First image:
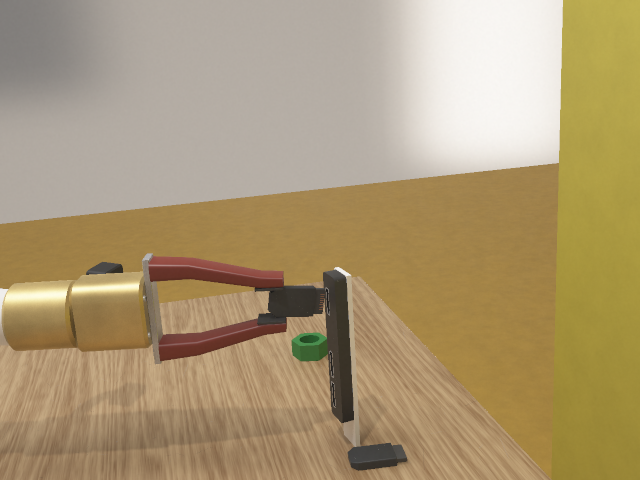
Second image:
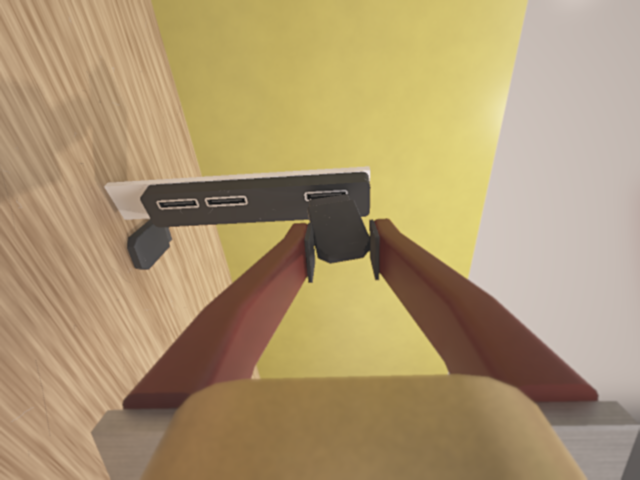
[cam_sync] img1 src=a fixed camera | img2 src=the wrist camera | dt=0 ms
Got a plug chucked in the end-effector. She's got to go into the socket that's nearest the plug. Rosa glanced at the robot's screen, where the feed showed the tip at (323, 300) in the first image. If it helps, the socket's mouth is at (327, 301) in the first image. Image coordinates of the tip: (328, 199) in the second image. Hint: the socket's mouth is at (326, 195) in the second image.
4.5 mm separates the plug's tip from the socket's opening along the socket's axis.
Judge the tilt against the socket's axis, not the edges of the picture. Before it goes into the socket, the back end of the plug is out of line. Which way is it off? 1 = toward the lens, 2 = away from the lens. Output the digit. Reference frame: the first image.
1

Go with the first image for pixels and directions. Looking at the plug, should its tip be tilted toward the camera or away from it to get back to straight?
toward

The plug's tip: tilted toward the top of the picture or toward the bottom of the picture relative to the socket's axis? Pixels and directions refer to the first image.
down

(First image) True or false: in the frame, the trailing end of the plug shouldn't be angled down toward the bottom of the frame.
False

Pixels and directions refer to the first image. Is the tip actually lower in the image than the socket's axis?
no

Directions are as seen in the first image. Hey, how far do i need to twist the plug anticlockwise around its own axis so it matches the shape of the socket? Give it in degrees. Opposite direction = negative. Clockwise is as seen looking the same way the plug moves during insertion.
0

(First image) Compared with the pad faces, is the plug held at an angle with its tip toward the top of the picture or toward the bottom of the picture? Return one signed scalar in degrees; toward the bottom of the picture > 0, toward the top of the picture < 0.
10

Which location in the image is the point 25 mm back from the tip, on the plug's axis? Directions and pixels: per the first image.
(297, 301)

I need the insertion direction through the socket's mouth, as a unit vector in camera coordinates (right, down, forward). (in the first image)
[0.92, -0.16, 0.35]

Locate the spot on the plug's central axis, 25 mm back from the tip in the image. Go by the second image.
(336, 224)

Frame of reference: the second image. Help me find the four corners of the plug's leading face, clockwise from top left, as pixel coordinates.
(308, 199), (347, 193), (347, 199), (309, 205)

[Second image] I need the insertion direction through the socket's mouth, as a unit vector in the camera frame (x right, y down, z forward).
[0.02, -0.68, 0.73]

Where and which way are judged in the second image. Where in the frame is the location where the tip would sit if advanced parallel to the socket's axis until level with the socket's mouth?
(328, 195)

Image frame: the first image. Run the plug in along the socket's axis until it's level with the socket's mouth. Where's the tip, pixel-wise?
(327, 300)

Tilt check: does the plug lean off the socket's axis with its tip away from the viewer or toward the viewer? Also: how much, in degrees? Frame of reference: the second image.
3 deg away

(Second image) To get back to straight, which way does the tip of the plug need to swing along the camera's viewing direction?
Toward the camera
